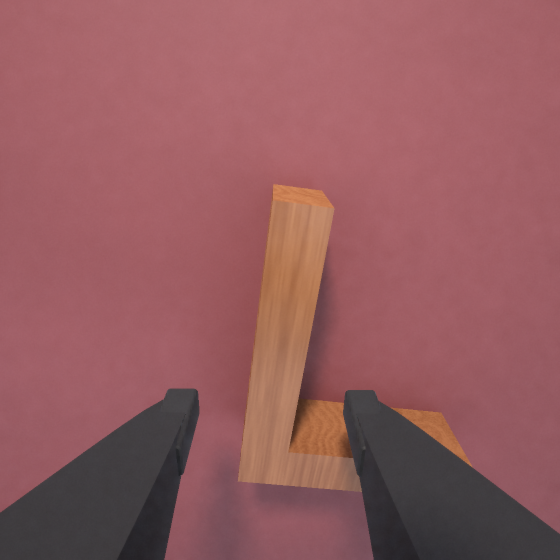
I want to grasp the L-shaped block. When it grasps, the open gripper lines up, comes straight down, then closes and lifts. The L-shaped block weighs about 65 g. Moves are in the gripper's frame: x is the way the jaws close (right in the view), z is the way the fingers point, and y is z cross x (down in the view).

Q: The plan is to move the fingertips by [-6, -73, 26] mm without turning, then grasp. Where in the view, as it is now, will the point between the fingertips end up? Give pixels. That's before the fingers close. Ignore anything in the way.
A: [256, 158]

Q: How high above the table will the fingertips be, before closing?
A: 16 mm

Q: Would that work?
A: No

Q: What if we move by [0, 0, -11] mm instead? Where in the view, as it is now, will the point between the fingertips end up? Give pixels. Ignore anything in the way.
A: [271, 427]

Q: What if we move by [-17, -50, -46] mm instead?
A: [168, 346]

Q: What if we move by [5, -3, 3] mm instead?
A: [286, 389]
